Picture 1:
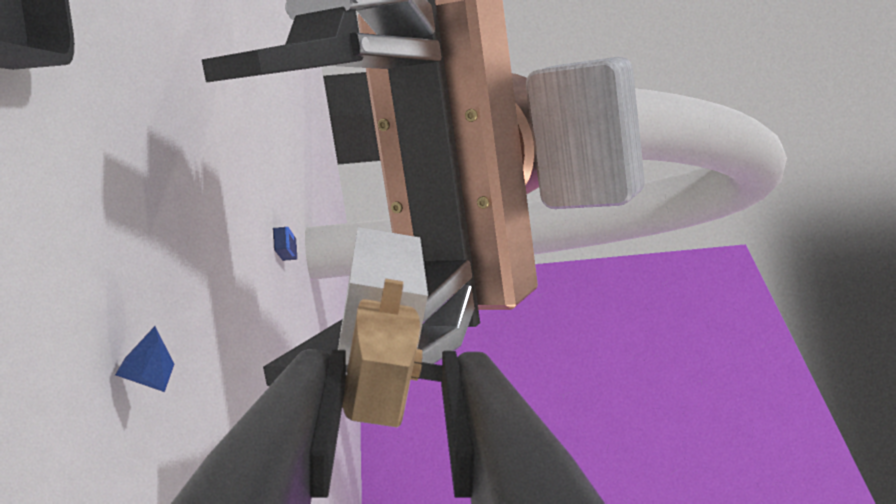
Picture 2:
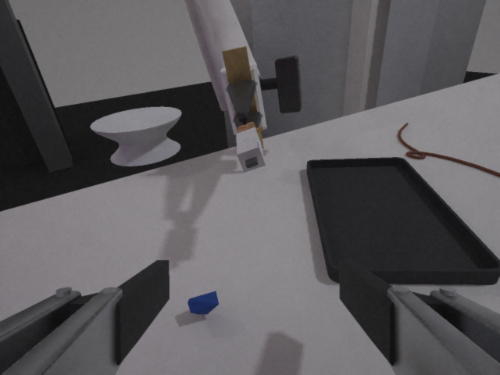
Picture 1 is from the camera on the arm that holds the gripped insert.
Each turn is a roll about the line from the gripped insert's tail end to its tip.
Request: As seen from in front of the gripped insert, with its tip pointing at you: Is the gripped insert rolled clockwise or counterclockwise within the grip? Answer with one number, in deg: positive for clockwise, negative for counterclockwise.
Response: -9
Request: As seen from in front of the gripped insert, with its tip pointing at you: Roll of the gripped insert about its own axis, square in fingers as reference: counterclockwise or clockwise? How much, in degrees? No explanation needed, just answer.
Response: Counterclockwise, 9°
